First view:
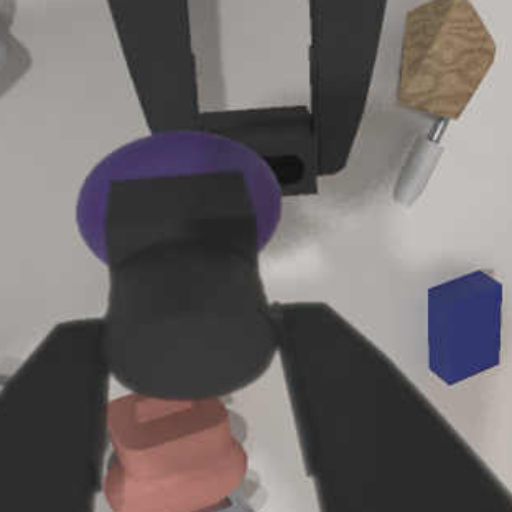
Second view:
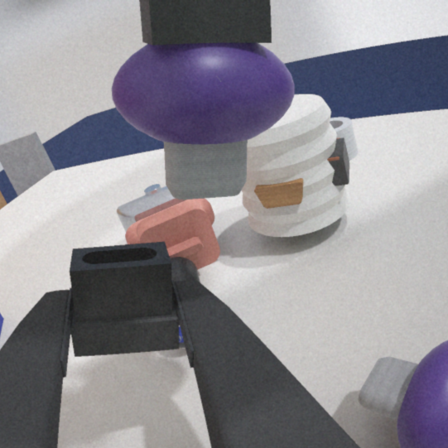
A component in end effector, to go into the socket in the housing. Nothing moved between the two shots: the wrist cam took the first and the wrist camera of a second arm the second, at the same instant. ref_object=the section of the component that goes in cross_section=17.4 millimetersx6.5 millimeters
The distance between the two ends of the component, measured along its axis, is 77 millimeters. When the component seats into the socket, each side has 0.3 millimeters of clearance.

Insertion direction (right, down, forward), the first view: [0.00, -0.42, 0.91]
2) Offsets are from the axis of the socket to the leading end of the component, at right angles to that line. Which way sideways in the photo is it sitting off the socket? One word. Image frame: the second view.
right
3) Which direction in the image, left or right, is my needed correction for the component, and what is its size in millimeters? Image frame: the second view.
Left, 20.2 mm
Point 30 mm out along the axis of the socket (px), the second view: (109, 130)
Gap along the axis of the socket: 16.5 mm
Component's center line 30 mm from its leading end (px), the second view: (203, 50)
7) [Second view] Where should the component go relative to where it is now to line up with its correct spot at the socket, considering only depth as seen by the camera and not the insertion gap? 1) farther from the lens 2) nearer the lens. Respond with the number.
1
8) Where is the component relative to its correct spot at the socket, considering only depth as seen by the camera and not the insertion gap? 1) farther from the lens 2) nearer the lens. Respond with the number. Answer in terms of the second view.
2
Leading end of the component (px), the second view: (206, 193)
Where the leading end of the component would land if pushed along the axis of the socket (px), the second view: (206, 263)
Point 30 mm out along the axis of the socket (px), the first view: (282, 225)
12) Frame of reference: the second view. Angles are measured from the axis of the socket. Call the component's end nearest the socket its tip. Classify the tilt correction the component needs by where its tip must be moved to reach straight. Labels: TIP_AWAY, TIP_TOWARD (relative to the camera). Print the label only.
TIP_TOWARD
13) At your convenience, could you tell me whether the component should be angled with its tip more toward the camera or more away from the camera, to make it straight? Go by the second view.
Toward
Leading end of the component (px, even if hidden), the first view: (176, 172)
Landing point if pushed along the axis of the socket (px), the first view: (174, 146)
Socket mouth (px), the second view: (119, 255)
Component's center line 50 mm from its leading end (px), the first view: (184, 270)
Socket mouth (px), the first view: (264, 171)
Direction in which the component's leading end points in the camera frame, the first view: [0.00, -0.36, 0.93]
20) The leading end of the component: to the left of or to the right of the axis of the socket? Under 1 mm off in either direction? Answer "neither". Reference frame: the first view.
Left
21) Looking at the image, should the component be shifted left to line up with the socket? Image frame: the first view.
No
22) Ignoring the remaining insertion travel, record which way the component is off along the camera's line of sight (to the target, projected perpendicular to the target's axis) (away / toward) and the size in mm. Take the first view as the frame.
Toward, 10.1 mm
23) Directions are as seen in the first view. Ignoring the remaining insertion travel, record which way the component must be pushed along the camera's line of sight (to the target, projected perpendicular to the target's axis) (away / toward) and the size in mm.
Away, 10.1 mm
